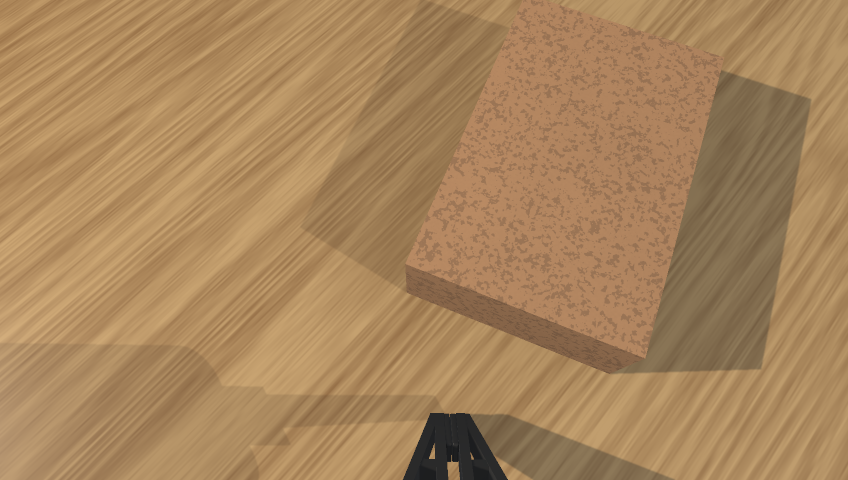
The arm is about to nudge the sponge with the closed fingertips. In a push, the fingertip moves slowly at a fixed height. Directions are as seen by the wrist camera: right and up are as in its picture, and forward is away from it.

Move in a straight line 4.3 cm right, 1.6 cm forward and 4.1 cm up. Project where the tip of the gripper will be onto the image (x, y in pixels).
(577, 282)

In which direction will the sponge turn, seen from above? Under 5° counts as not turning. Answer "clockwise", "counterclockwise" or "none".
counterclockwise
